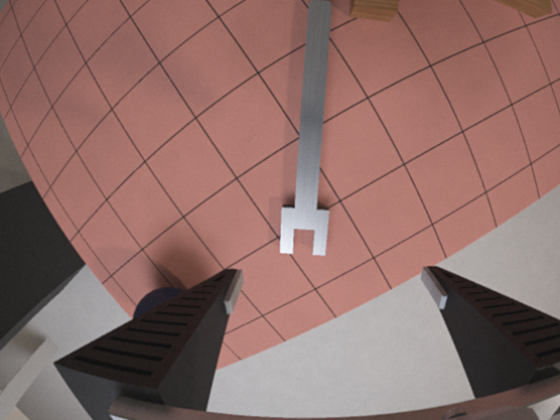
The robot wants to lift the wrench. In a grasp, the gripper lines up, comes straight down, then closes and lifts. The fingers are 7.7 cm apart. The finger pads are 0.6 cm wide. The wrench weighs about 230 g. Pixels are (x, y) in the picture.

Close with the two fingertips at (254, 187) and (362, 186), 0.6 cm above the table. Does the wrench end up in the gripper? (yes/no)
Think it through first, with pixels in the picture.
Way in: clear.
The fingers overlap it by 0.3 cm from their tips.
Width at the pads: 1.5 cm
Once gripped, the pads press on it head-on.
Weight: about 230 g
Center of mass: (310, 140), 3.3 cm horizontally from the middle of where it's gripped
The pads can hold that.
Answer: yes
